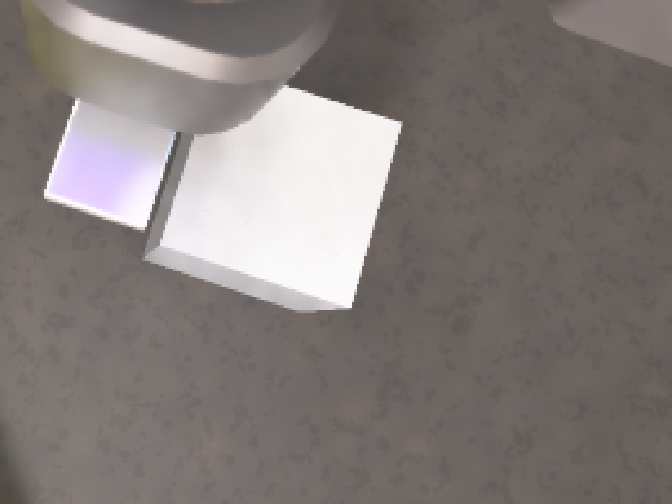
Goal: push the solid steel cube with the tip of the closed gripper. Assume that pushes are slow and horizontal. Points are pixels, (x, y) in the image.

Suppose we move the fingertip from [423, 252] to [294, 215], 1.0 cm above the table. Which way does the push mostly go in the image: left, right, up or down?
left

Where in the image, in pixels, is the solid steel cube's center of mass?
[261, 196]

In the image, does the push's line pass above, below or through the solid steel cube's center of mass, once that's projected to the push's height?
Through it

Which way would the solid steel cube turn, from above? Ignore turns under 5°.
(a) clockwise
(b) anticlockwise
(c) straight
c
